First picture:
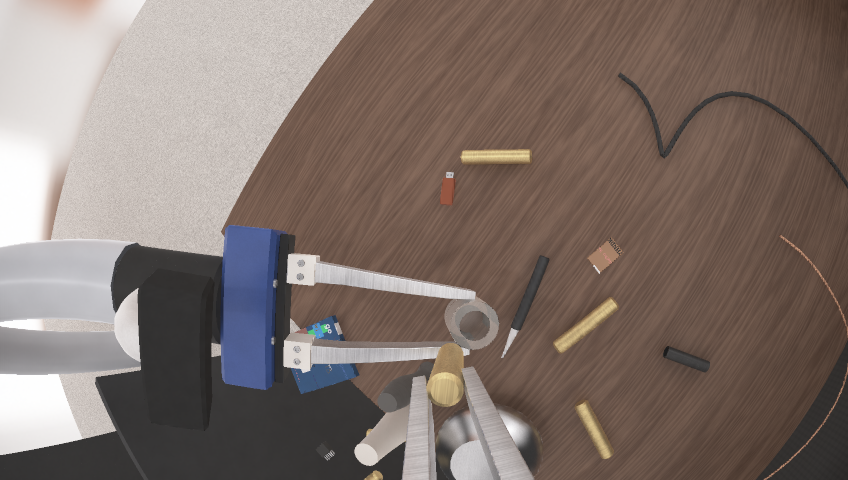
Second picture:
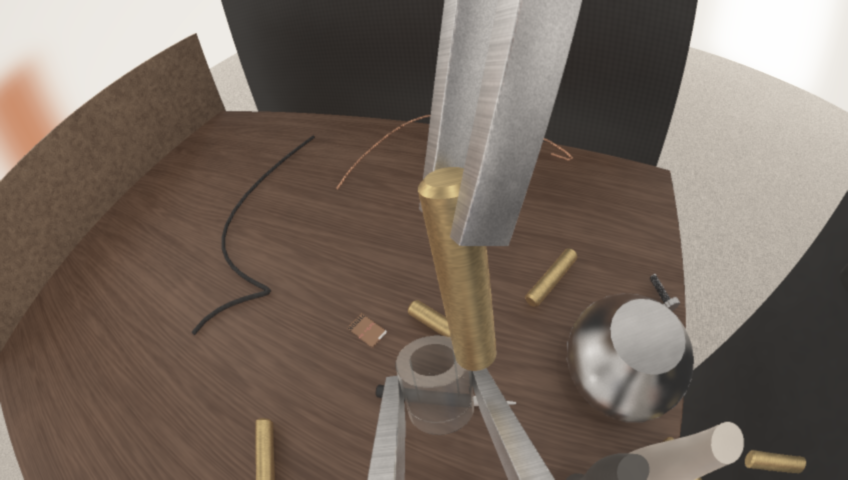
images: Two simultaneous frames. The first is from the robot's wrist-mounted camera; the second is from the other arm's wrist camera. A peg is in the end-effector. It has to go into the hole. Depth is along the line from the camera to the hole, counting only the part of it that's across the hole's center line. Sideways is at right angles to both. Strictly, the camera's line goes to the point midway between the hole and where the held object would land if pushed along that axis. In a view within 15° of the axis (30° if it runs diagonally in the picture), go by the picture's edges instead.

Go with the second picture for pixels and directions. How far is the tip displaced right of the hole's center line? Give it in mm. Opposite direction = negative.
+17
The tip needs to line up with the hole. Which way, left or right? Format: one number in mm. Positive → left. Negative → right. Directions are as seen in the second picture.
+17
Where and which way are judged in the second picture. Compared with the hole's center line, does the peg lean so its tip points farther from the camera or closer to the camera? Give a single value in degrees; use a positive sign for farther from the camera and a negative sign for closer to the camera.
+9
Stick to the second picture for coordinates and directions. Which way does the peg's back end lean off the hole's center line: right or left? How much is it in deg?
3° left
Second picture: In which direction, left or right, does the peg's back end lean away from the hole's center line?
left
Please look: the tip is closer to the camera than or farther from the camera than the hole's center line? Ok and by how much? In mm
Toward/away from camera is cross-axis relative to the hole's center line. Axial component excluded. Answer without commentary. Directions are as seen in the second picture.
14 mm closer
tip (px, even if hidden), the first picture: (450, 354)
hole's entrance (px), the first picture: (475, 325)
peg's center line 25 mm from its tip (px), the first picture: (449, 364)
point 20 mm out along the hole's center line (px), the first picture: (481, 333)
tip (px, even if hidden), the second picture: (476, 357)
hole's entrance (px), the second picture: (432, 359)
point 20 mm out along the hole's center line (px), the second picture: (425, 322)
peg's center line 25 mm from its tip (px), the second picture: (469, 311)
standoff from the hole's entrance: 11 mm
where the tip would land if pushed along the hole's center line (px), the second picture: (477, 377)
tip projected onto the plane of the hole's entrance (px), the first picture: (448, 349)
